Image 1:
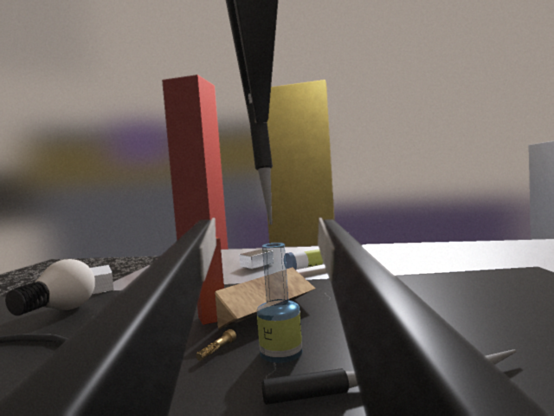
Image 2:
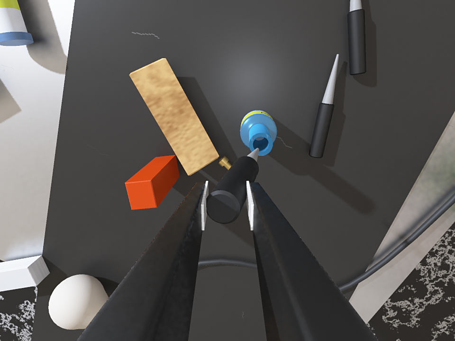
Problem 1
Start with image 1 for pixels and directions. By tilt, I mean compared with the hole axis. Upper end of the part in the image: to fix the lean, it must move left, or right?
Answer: right
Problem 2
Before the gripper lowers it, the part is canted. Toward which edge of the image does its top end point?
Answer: Left
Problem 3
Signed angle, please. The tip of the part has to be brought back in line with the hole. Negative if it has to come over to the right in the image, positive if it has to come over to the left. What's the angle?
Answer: 3°
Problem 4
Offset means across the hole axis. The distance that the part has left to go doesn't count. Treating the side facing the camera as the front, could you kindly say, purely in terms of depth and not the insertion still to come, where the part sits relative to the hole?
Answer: Behind it
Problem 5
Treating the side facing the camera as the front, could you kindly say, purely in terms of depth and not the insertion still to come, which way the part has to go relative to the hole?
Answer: Toward the front
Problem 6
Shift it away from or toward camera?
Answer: Toward
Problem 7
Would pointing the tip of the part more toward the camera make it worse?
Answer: Yes
